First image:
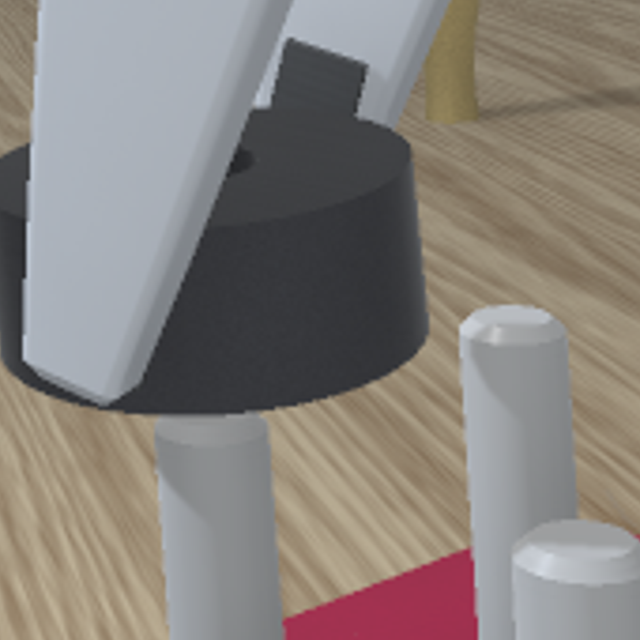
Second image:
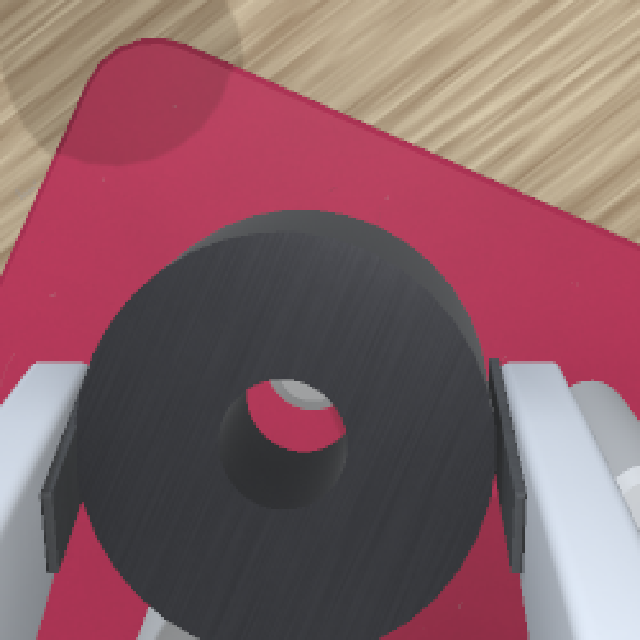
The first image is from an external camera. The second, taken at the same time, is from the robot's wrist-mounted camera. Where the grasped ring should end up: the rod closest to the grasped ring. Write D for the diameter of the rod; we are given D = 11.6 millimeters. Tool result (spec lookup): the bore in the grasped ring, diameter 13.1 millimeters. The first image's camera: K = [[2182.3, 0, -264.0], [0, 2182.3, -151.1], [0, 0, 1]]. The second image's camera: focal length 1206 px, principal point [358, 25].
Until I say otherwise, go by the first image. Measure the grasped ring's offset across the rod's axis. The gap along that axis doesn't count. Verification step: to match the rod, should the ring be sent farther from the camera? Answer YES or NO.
YES

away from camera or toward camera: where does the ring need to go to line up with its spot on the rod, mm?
away from camera, 1.1 mm

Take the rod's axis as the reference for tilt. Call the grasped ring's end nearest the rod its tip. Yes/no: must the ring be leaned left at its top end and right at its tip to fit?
no

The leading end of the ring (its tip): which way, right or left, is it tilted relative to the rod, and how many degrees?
Right, 2°

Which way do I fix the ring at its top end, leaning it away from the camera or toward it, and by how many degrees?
Away from the camera, 3°

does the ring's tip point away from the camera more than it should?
yes
